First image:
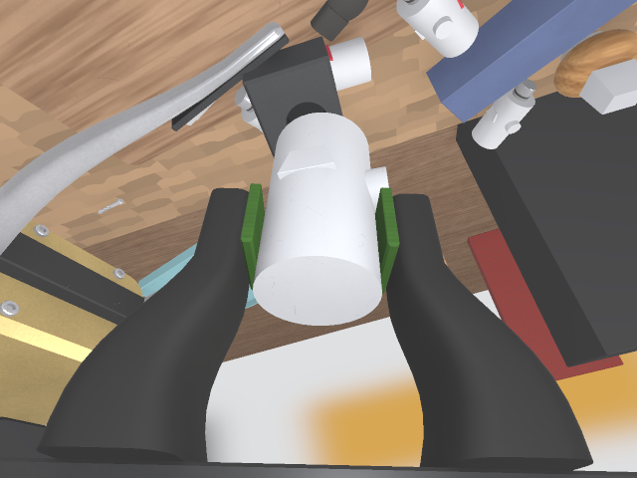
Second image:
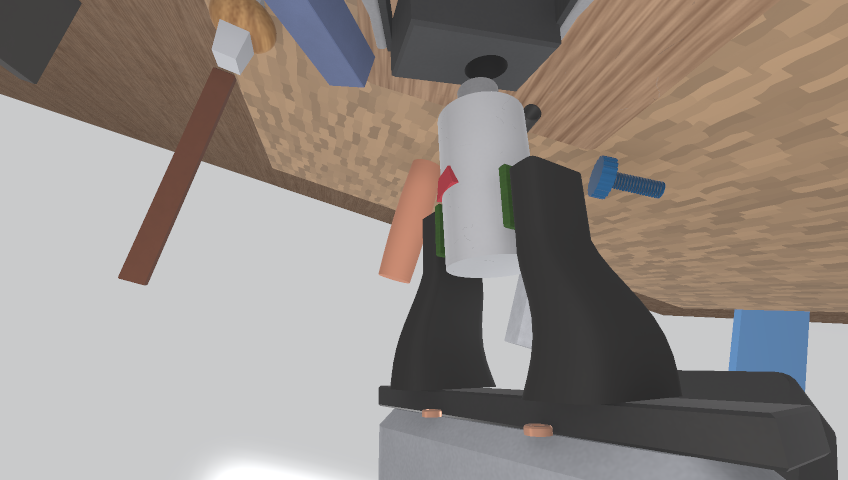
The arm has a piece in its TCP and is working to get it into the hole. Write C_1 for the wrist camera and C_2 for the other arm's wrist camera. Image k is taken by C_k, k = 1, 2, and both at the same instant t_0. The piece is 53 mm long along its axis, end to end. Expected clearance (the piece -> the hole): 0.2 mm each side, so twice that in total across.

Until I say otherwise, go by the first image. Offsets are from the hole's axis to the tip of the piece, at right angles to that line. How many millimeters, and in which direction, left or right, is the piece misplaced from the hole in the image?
4 mm, right

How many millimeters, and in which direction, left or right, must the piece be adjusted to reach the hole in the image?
4 mm, left

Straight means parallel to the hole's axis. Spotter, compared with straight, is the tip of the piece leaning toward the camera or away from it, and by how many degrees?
Toward the camera, 4°

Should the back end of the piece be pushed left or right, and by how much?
Right, 8°

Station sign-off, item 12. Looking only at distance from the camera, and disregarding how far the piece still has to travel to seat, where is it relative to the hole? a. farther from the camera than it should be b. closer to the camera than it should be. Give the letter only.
a

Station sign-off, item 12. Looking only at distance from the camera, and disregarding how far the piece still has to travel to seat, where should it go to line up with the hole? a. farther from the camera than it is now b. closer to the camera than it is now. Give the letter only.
b

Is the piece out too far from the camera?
Yes
